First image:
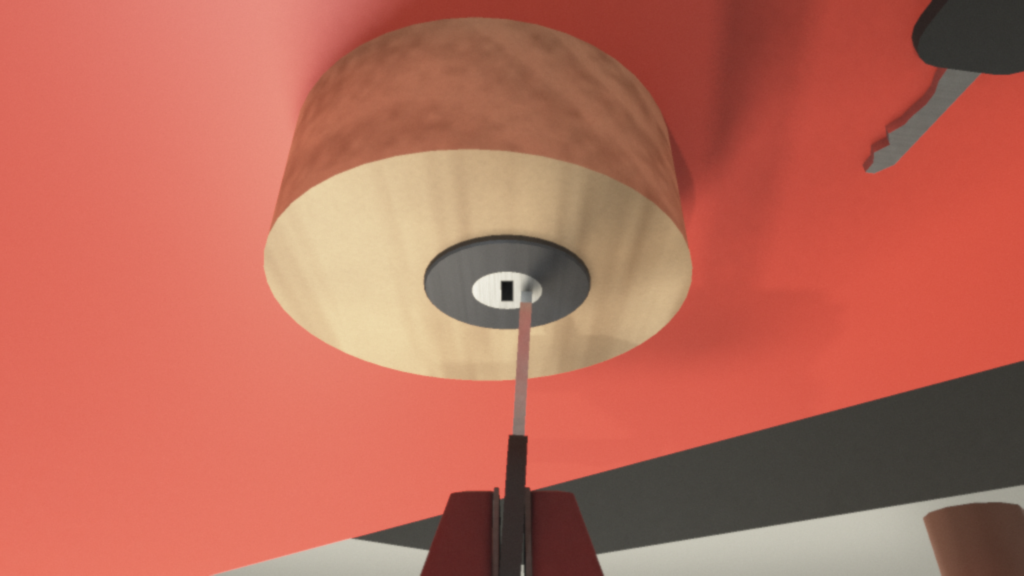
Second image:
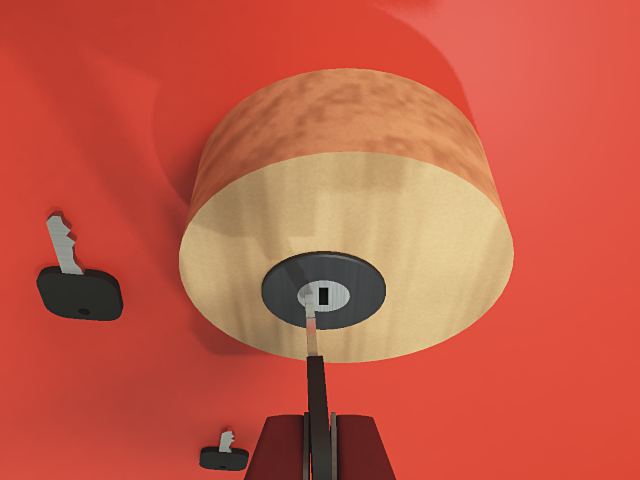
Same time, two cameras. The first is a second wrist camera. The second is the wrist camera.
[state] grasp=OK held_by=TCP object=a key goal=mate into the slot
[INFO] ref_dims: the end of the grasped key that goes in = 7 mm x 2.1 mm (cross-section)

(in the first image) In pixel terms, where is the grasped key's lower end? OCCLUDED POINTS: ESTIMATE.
(526, 293)
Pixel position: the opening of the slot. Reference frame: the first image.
(507, 291)
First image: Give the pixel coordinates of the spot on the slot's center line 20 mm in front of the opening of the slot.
(506, 391)
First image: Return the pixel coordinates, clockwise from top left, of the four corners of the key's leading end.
(521, 291), (532, 291), (532, 295), (521, 294)
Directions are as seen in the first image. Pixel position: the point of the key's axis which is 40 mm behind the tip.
(513, 521)
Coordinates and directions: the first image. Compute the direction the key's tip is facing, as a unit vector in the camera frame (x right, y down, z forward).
[0.06, -0.94, 0.35]
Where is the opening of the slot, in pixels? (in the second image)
(323, 296)
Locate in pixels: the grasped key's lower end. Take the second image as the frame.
(308, 297)
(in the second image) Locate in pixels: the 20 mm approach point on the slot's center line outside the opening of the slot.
(324, 368)
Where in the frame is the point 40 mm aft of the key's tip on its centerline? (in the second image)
(318, 439)
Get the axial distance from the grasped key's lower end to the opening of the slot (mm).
0 mm
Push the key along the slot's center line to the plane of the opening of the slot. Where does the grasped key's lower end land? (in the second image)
(309, 296)
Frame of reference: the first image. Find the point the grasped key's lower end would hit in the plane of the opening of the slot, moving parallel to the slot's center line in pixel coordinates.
(526, 291)
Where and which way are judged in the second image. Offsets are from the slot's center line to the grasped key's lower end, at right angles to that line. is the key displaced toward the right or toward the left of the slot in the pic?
toward the left
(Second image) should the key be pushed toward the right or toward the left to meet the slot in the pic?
toward the right
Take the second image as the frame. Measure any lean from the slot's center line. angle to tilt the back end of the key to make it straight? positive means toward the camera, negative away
-12°
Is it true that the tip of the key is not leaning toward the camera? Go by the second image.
Yes
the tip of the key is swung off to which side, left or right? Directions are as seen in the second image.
left
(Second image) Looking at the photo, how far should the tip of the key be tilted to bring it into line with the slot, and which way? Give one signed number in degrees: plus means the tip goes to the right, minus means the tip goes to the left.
3°
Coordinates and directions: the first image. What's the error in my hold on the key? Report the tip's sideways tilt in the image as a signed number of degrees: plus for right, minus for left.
4°
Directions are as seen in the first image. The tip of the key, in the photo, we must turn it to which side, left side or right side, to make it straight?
left
